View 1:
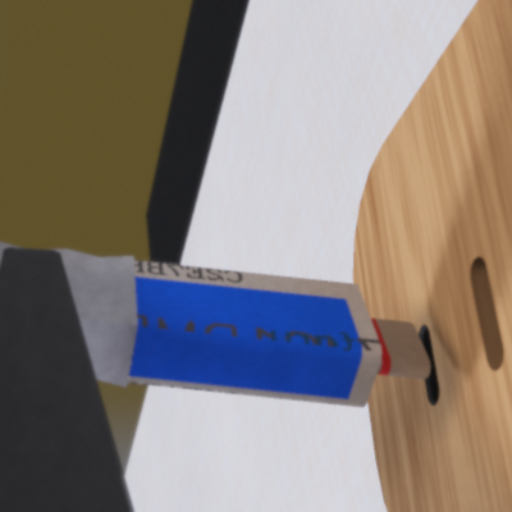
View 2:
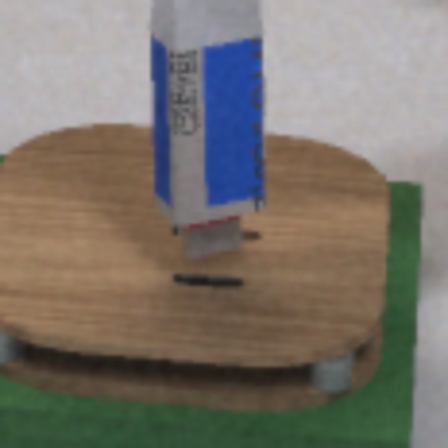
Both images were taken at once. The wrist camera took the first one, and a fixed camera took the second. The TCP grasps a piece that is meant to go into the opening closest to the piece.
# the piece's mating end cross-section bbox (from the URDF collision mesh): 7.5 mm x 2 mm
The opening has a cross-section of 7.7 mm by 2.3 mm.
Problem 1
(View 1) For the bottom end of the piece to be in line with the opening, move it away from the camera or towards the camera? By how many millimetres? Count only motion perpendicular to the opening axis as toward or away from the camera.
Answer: Away, 3.2 mm

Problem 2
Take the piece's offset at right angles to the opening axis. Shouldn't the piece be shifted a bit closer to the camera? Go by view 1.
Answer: No

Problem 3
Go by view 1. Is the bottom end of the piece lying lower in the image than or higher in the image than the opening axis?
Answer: Higher

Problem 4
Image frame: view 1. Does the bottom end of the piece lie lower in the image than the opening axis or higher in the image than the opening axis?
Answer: Higher

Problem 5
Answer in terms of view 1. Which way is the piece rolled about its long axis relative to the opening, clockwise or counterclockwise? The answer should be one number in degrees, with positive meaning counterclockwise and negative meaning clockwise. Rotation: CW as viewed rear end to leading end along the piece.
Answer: 28

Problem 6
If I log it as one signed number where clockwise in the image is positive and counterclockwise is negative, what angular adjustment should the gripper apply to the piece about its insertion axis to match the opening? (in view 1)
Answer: 28°

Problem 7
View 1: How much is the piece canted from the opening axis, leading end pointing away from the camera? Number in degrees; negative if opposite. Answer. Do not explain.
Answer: -2

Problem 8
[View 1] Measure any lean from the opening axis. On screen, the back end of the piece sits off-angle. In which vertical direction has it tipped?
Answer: Up

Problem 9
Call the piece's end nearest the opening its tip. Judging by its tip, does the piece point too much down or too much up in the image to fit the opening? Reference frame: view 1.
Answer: down

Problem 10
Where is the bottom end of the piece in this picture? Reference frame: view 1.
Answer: [418, 350]

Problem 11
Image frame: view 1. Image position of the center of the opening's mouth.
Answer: [428, 364]

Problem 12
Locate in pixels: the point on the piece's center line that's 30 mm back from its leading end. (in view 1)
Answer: [109, 317]

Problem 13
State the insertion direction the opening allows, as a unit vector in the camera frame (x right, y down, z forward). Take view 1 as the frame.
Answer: [1.00, 0.07, 0.04]

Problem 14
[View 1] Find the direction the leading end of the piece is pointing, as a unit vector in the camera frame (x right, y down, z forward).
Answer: [0.99, 0.11, 0.00]

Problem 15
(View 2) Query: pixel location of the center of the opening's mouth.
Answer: [208, 280]

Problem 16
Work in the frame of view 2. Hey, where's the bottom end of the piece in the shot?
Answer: [211, 249]

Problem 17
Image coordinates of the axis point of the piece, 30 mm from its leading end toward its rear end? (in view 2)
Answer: [205, 17]

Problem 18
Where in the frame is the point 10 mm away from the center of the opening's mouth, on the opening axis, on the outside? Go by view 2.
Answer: [211, 204]

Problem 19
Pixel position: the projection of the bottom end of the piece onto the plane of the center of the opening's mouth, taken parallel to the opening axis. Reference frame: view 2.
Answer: [210, 267]

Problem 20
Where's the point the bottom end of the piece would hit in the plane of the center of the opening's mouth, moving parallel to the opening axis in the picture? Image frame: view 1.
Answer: [443, 351]
